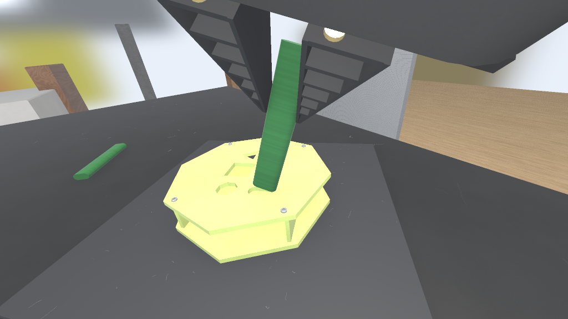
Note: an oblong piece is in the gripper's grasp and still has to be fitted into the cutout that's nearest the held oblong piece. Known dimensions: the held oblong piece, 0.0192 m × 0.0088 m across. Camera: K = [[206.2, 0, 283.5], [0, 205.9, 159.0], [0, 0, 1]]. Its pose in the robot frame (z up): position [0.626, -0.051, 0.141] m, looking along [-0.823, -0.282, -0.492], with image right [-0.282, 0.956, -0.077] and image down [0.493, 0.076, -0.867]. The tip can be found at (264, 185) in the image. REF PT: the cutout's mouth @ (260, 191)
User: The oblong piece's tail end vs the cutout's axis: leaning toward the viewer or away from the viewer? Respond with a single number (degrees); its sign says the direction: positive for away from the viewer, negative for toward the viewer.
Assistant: -8

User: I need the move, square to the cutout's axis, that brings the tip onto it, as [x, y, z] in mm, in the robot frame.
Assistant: [0.0, -4.7, 0.0]

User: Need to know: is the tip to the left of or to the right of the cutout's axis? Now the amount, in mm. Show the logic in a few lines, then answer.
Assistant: Tip at (264, 185), cutout at (260, 191)
Gap along the axis ≈ 6.2 mm
Pushed straight in, it lands at (265, 191)
Its miss has a component of 5.2 px to the right
Scale that way ≈ 1.26 px/mm
Offset = 5.2 / 1.26 = 4.1 mm
Answer: 4.1 mm right

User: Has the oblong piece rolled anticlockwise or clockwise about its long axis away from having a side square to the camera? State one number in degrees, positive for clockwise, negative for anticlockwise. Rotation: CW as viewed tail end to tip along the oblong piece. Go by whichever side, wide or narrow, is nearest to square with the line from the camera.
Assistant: 9

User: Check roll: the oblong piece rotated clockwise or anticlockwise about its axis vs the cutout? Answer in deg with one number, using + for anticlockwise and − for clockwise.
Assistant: -1
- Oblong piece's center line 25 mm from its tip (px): (270, 159)
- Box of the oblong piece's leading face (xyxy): [252, 179, 276, 191]
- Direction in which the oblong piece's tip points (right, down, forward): [-0.23, 0.80, 0.55]
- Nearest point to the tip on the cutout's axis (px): (259, 184)
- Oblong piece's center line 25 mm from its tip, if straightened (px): (260, 157)
